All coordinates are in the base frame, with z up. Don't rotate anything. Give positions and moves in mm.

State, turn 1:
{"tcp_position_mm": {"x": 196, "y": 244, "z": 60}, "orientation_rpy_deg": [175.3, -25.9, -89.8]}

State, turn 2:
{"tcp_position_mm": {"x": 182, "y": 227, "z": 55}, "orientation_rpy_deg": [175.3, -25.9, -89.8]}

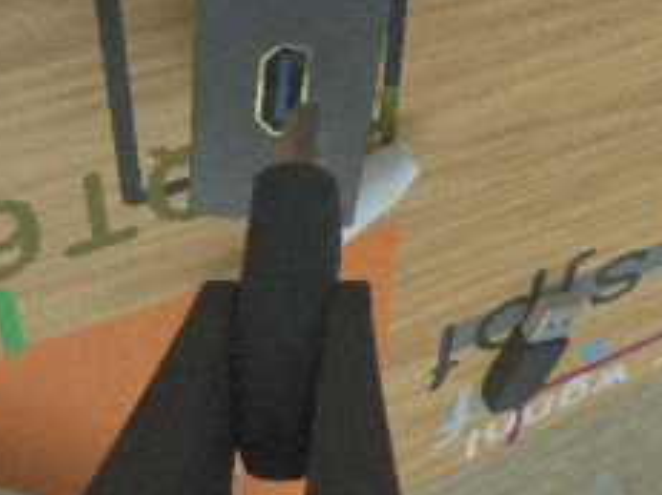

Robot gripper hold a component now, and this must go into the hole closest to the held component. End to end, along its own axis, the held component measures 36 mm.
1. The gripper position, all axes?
{"x": 182, "y": 227, "z": 55}
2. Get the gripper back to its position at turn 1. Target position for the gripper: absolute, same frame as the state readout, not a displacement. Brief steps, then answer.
Now at {"x": 182, "y": 227, "z": 55}
Move by {"x": 14, "y": 17, "z": 5}
x: 182 + 14 = 196
y: 227 + 17 = 244
z: 55 + 5 = 60
Answer: {"x": 196, "y": 244, "z": 60}
